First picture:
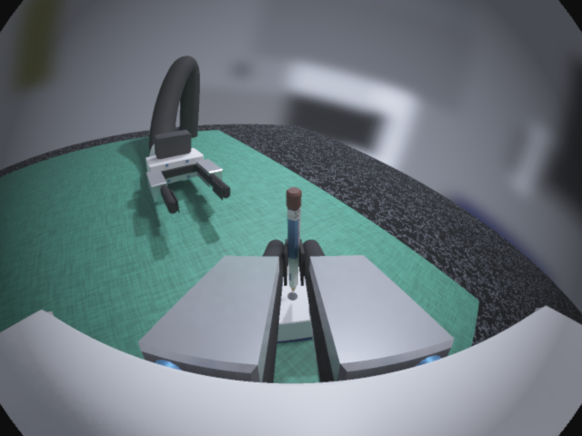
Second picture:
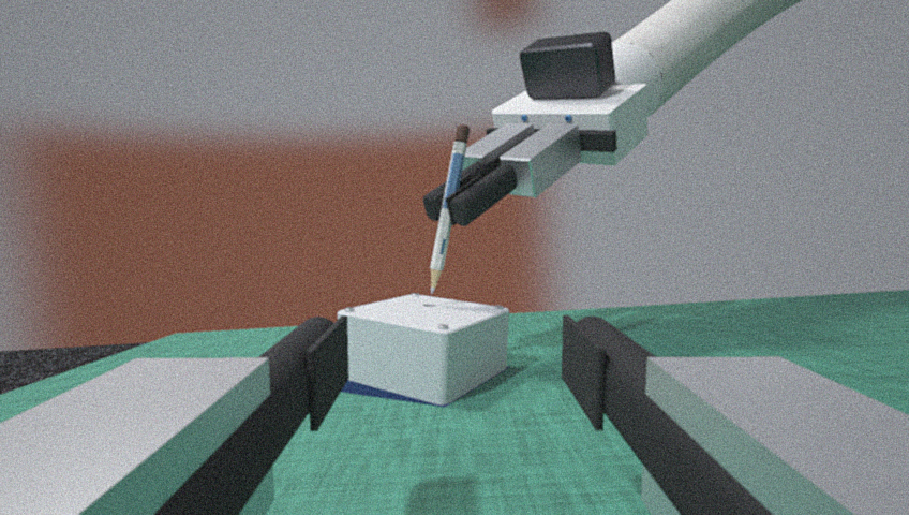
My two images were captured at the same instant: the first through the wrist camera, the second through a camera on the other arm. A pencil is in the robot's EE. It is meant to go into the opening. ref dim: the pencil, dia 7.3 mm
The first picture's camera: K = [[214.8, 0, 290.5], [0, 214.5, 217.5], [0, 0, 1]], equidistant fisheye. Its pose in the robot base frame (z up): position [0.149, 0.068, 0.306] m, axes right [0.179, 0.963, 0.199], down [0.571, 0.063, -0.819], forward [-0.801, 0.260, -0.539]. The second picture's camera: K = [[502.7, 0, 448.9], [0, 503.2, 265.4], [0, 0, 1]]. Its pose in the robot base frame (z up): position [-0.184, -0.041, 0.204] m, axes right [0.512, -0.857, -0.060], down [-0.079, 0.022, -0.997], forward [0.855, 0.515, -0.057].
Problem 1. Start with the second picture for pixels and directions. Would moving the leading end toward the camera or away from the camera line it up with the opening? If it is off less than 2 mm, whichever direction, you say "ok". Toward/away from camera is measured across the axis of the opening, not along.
ok

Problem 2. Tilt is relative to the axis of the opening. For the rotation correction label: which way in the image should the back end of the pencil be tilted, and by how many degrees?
Left, 8.7°

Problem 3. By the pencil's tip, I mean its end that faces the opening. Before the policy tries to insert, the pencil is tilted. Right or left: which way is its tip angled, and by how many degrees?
Left, 8.7 degrees

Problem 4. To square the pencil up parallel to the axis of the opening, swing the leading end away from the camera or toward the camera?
away
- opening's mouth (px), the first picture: (292, 296)
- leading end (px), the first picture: (293, 292)
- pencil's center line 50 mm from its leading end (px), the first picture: (293, 253)
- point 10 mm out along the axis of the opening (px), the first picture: (293, 289)
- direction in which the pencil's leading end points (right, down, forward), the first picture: [0.00, 0.75, 0.67]
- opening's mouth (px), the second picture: (430, 305)
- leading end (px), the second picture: (432, 293)
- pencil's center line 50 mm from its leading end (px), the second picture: (448, 206)
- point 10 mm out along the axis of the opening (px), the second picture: (430, 288)
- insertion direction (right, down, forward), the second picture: [-0.04, 0.99, 0.12]
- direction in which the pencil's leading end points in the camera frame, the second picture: [-0.19, 0.98, 0.08]
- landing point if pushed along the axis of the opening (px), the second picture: (431, 305)
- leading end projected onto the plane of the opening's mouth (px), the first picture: (292, 297)
